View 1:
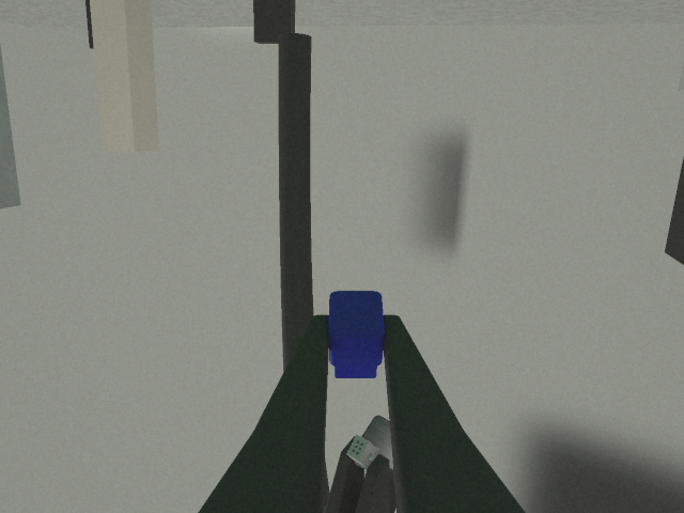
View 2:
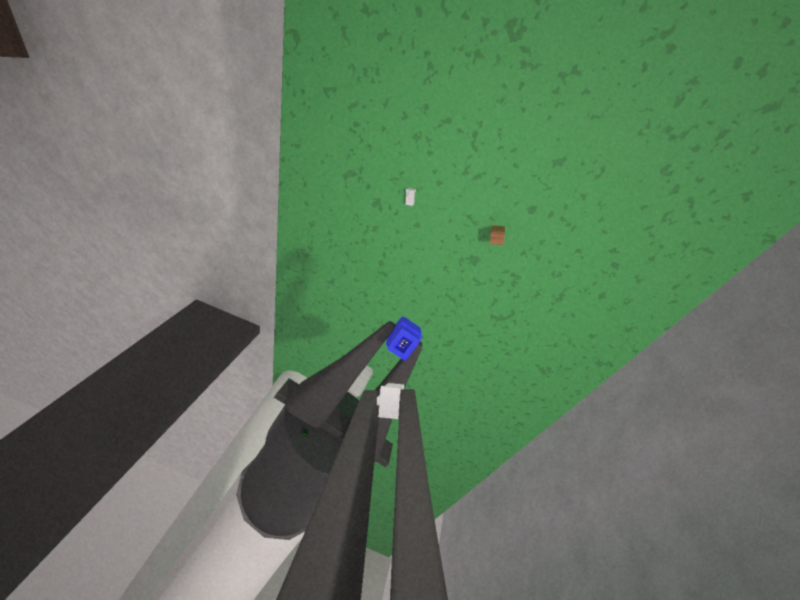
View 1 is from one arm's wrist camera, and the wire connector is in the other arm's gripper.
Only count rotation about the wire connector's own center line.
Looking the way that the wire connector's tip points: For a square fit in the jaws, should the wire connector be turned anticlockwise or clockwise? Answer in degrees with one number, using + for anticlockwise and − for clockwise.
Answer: 6
